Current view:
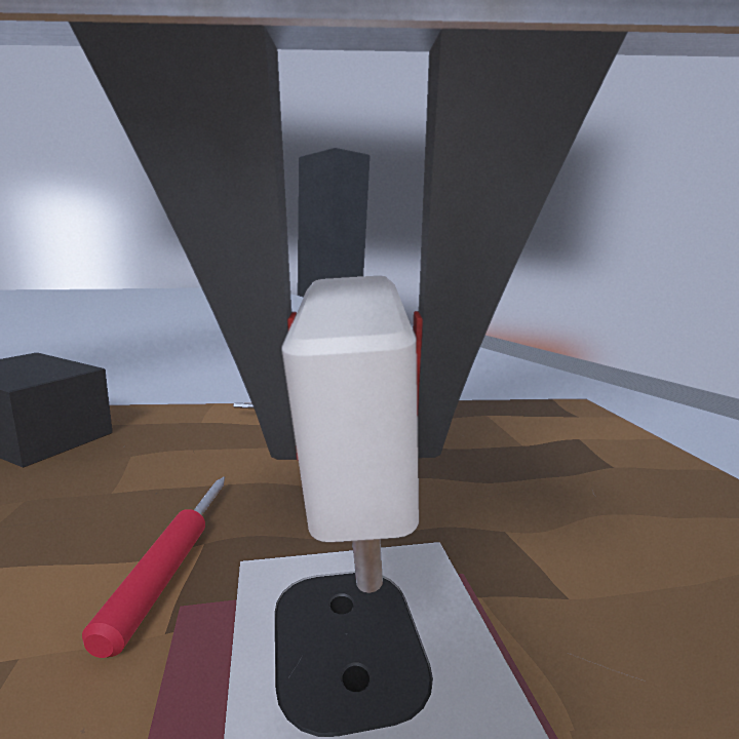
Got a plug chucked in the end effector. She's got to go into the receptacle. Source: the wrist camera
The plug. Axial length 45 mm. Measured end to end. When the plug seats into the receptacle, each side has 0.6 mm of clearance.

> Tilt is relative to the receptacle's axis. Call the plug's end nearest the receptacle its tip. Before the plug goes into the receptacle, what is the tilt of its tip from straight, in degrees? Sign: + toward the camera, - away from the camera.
-8°
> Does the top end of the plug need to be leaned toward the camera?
No
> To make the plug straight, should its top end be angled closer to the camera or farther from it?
It should be angled farther from the camera.
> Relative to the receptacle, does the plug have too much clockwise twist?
Yes.
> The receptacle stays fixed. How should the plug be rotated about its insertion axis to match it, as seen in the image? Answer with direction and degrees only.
counterclockwise 10 degrees
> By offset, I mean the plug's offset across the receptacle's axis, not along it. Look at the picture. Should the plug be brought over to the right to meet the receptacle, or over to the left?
left
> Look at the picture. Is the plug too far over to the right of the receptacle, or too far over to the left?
right
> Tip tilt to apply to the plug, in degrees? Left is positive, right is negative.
+6°
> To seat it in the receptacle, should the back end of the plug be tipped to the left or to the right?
right
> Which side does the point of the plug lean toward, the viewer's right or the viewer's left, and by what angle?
The viewer's right, 6°
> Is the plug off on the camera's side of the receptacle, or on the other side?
the camera's side
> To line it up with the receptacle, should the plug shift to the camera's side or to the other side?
the other side
